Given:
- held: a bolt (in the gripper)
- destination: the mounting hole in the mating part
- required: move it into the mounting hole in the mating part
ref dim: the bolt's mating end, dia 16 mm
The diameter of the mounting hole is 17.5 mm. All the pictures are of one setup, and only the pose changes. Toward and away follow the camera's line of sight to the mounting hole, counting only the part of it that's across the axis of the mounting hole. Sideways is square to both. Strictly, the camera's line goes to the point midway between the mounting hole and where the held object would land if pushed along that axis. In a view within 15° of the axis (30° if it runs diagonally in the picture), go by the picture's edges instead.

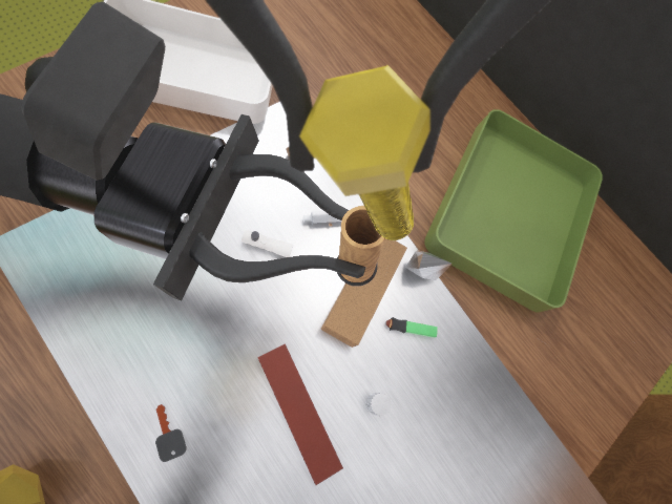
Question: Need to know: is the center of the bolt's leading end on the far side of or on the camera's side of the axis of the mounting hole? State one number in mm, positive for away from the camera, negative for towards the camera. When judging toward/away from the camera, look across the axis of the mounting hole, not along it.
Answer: -3.0
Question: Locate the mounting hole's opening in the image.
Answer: (364, 226)
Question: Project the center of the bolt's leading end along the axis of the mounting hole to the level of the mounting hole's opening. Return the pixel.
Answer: (388, 239)

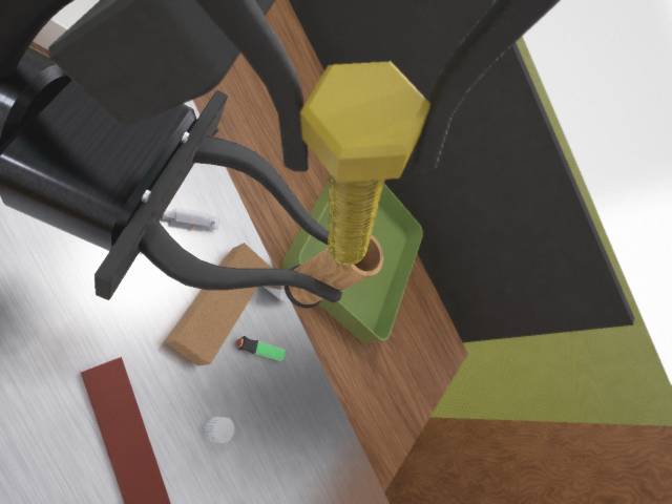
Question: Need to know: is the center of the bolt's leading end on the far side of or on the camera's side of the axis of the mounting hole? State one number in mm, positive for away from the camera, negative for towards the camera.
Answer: -13.8
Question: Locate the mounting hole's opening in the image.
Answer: (364, 252)
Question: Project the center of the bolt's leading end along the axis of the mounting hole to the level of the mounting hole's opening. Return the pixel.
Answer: (336, 254)

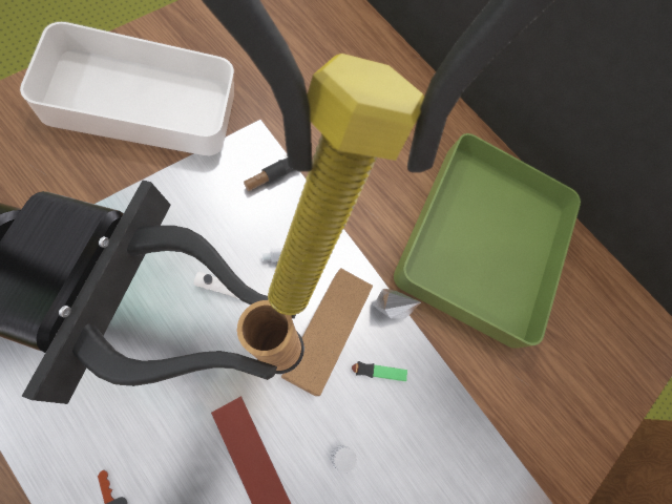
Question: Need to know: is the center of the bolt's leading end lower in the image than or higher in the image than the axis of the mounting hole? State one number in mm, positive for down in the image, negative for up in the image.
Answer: -9.5
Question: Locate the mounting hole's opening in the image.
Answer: (265, 327)
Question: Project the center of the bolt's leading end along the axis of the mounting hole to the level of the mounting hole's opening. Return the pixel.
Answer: (289, 303)
